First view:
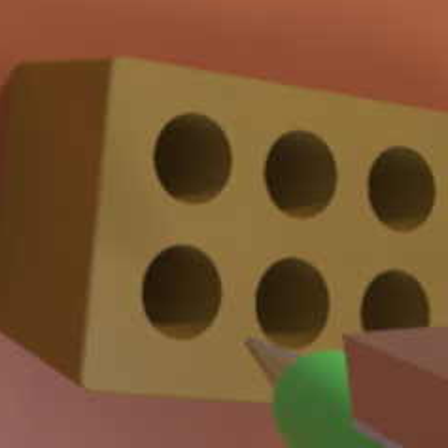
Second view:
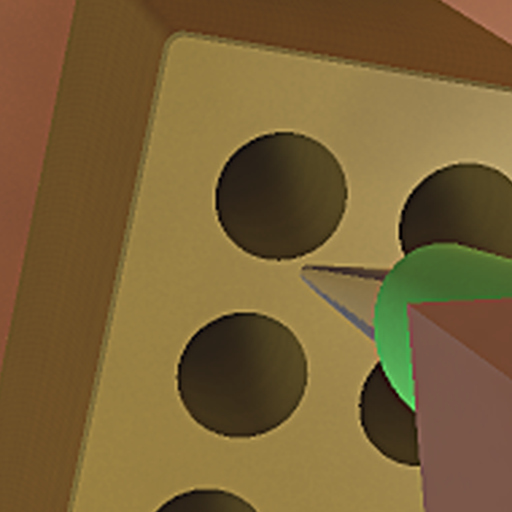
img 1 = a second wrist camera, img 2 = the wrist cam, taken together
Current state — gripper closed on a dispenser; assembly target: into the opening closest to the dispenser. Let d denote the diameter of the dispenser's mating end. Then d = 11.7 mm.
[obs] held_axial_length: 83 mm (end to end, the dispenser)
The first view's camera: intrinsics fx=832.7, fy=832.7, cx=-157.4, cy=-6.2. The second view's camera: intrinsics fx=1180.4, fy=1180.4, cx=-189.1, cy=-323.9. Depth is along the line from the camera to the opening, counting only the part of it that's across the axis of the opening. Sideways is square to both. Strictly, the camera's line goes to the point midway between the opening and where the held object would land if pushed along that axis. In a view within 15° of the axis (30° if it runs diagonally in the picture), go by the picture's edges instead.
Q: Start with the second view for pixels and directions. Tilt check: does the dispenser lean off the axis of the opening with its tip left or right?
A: left
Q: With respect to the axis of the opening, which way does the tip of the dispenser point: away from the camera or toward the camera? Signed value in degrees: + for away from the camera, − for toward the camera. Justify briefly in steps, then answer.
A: Tip at (309, 274)
20 mm back along its center line: (388, 307)
If it were straight, that would be at (387, 377)
The difference has a component of 45.5 px toward the camera
At about 8.35 px/mm, that's 45.5 / 8.35 = 5.4 mm
Its rear end leans asin(5.4 / 20) = 16° that way, so its tip points away from the camera
Answer: 16
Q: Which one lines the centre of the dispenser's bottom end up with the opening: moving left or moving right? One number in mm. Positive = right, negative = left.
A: 3.7
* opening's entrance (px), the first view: (182, 292)
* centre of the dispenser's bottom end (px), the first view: (251, 343)
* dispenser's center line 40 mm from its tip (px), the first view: (355, 429)
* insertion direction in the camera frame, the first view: [-0.25, 0.10, 0.96]
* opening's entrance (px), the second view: (281, 196)
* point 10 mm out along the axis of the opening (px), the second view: (311, 233)
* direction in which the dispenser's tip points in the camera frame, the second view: [-0.05, 0.30, 0.95]
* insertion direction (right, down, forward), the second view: [-0.02, -0.07, 1.00]
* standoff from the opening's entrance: 19.6 mm
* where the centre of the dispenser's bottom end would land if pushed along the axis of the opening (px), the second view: (249, 197)
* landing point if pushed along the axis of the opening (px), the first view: (183, 314)
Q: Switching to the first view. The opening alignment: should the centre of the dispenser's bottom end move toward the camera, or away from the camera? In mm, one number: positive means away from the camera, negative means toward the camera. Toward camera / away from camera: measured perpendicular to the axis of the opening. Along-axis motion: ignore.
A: -1.9
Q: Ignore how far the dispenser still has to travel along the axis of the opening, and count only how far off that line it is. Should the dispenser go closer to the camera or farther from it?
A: Closer
